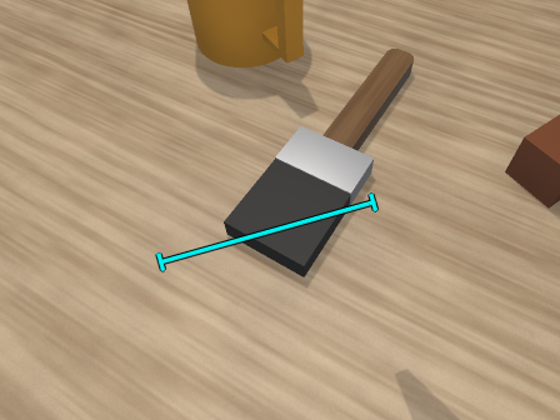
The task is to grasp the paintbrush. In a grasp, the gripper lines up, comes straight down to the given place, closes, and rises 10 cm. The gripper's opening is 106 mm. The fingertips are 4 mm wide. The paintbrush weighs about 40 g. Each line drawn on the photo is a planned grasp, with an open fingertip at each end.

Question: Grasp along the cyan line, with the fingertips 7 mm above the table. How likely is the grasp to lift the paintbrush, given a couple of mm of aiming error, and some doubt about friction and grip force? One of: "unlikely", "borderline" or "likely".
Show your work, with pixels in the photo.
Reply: Open fingertips: (160, 262) and (373, 202)
Way in: clear.
The fingers overlap it by 5 mm from their tips.
They meet a corner or a slope.
That's too steep for friction to hold.
Answer: unlikely
